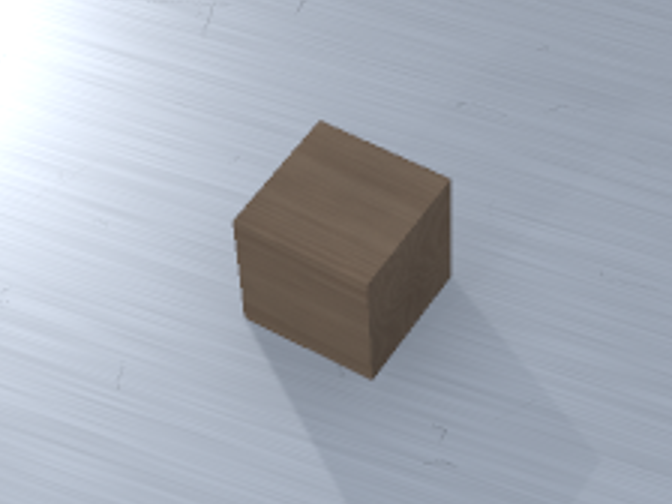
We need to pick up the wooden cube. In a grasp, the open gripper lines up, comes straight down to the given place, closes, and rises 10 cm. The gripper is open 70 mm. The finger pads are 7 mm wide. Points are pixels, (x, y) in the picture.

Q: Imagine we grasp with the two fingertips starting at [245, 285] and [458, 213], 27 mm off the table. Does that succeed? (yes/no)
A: yes
